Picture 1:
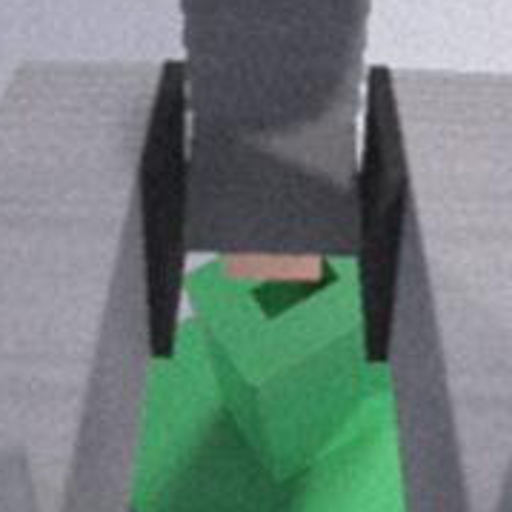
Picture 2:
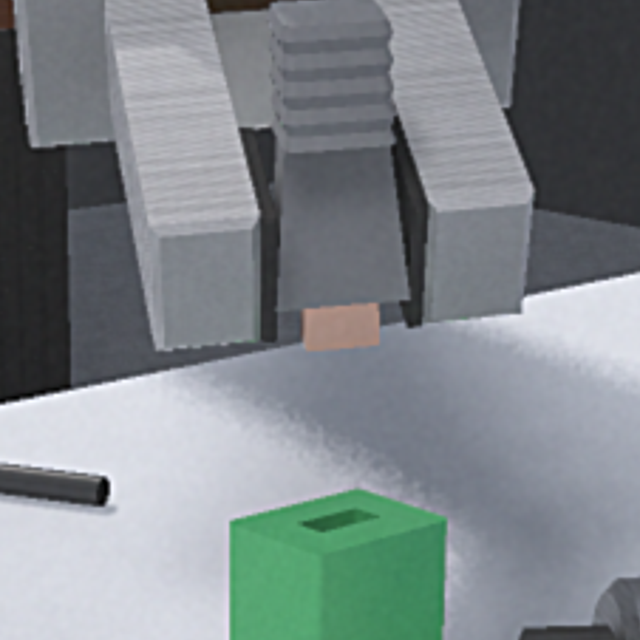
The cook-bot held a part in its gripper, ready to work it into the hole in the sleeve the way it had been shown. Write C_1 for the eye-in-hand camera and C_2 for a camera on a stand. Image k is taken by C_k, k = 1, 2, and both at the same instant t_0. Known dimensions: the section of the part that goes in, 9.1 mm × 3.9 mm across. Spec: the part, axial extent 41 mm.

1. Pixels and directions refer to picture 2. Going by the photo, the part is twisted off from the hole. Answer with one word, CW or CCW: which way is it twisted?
CW

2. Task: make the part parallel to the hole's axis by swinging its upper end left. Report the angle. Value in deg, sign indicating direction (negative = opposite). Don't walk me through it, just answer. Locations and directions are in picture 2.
-2.7

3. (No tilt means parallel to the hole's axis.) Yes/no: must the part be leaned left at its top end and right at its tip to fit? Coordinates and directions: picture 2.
no

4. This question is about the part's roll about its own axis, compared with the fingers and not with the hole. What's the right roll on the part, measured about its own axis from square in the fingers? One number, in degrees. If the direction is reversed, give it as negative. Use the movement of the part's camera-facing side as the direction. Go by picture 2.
-0.3

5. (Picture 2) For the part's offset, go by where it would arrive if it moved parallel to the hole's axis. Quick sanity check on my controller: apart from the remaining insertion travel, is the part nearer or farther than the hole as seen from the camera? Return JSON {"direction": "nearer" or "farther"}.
{"direction": "farther"}

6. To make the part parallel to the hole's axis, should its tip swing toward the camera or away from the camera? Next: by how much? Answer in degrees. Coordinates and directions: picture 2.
9.5° toward

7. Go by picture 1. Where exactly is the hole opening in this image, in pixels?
(294, 285)

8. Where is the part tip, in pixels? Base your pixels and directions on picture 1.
(272, 262)

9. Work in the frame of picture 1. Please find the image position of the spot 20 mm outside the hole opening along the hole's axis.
(284, 199)

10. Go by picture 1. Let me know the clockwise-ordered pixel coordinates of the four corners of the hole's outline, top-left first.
(248, 290), (319, 249), (341, 279), (269, 321)

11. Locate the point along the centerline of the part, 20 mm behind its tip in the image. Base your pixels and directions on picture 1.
(274, 120)

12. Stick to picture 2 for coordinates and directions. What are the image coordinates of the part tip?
(340, 342)

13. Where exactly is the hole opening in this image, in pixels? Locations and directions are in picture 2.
(338, 520)

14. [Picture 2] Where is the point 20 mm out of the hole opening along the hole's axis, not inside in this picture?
(341, 360)

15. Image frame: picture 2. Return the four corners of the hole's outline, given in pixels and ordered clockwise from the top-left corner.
(295, 523), (355, 508), (381, 516), (321, 532)

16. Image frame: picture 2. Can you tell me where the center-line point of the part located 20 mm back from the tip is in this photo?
(334, 187)

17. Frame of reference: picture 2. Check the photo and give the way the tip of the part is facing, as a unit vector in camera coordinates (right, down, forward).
[0.01, 0.89, 0.45]

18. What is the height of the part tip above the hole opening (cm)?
2.04

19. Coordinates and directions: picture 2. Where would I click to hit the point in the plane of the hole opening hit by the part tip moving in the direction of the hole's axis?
(337, 501)

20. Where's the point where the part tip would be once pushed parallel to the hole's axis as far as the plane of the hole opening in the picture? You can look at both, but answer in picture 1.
(284, 343)

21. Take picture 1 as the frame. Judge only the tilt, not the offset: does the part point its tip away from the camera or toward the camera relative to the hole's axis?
toward
